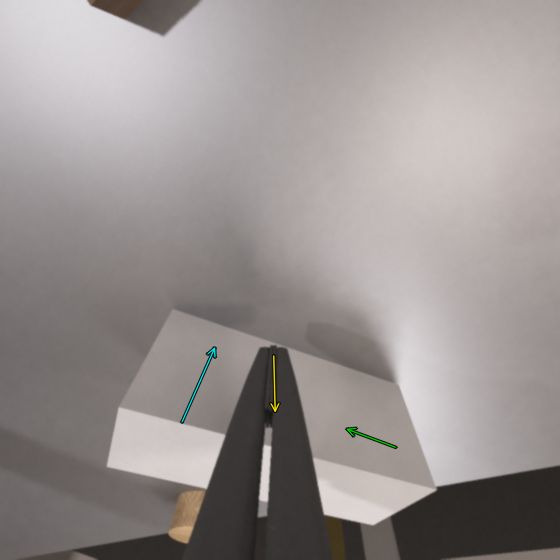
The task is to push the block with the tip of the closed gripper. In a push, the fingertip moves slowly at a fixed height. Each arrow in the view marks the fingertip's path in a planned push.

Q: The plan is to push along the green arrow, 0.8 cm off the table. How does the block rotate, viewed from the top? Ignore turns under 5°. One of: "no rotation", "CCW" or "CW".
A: no rotation
